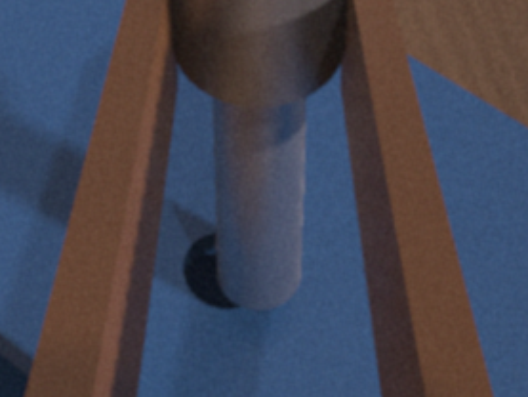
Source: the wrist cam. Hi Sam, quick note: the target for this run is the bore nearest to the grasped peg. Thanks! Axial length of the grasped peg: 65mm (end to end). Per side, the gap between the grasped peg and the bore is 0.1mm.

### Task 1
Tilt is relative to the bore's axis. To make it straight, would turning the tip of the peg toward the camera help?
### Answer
No
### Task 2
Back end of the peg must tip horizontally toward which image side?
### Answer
Right
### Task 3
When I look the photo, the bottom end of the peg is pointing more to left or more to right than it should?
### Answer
right
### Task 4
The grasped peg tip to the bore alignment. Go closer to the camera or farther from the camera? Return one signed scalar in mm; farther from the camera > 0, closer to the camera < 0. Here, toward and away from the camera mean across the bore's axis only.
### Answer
1.4
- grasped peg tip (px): (259, 272)
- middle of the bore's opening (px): (224, 269)
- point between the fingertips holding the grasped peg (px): (259, 12)
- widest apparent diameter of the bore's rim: 84 px
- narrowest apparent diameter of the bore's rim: 75 px
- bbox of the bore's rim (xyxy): [182, 232, 265, 309]
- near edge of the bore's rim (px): (213, 307)
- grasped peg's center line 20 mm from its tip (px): (259, 175)
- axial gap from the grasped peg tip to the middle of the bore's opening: 4.2 mm
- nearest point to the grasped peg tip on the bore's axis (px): (228, 253)
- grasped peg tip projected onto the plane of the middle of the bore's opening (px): (254, 288)
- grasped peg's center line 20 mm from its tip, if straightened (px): (285, 186)
